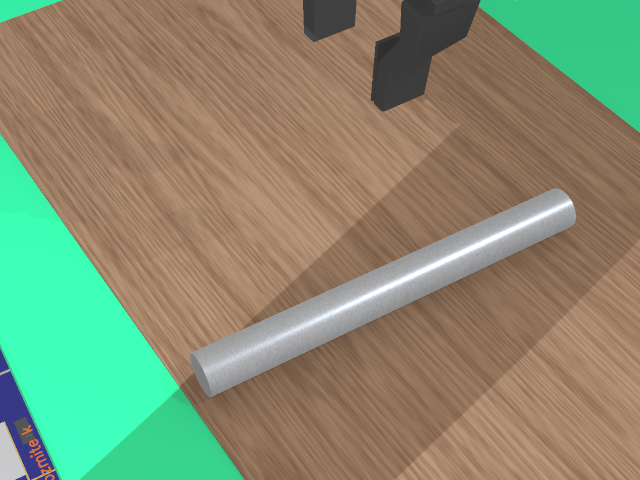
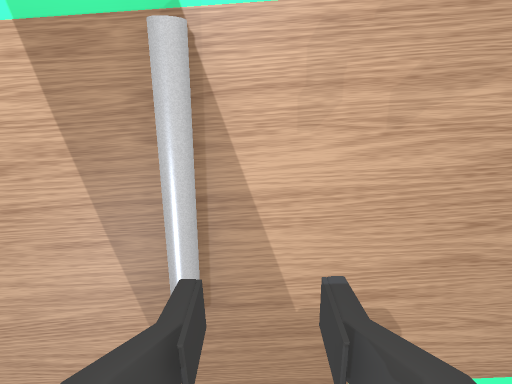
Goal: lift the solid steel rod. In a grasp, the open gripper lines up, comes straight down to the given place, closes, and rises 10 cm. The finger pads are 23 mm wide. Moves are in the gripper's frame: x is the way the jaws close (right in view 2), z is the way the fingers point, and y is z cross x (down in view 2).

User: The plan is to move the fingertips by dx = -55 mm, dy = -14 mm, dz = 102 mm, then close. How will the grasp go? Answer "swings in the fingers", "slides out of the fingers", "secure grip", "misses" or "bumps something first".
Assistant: secure grip

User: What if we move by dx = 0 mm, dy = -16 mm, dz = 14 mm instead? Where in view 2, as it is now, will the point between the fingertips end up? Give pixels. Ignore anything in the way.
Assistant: (260, 249)

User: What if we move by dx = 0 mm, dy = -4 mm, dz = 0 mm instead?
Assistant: (261, 294)

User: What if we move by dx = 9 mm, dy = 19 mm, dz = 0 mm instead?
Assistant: (285, 340)
